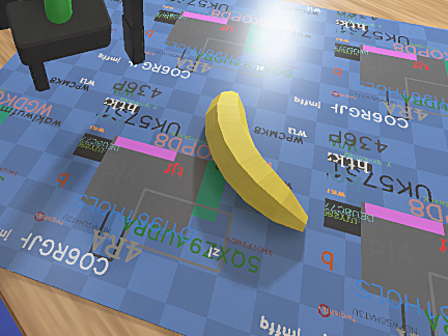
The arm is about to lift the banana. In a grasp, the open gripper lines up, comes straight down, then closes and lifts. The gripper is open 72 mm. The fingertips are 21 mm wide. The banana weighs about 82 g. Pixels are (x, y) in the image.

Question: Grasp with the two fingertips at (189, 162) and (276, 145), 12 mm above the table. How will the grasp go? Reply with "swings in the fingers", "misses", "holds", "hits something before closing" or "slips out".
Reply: holds
